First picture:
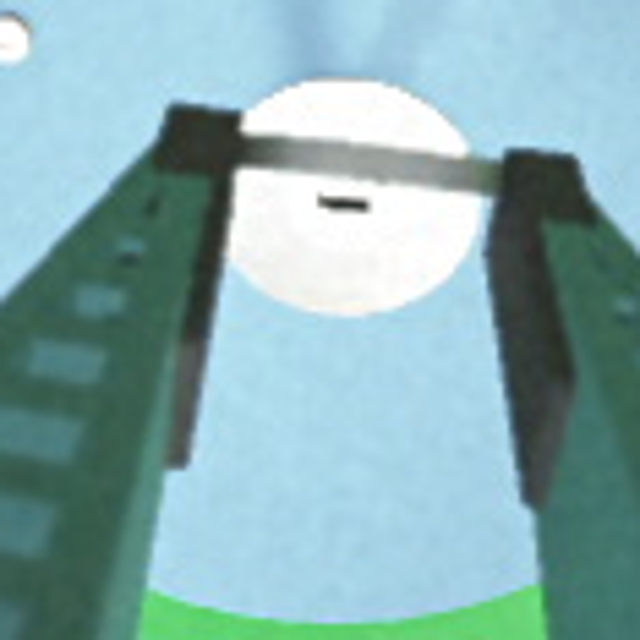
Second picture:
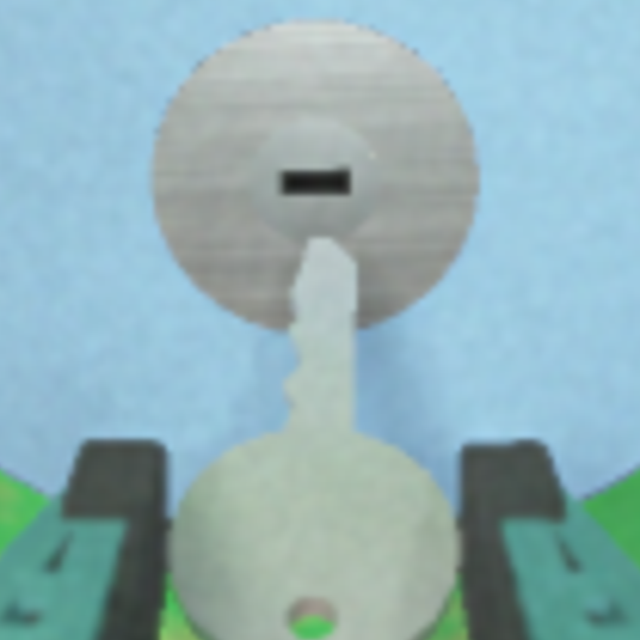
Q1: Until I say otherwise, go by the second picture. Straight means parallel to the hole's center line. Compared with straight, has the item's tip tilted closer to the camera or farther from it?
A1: Closer to the camera.
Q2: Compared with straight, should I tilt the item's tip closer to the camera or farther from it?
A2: Farther from the camera.
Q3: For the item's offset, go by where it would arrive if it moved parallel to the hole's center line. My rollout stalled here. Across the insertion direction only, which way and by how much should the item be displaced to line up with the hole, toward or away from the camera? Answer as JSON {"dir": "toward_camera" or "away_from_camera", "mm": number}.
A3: {"dir": "toward_camera", "mm": 5.2}
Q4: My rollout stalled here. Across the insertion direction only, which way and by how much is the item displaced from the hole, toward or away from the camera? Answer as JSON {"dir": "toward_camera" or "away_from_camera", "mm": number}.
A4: {"dir": "away_from_camera", "mm": 5.2}
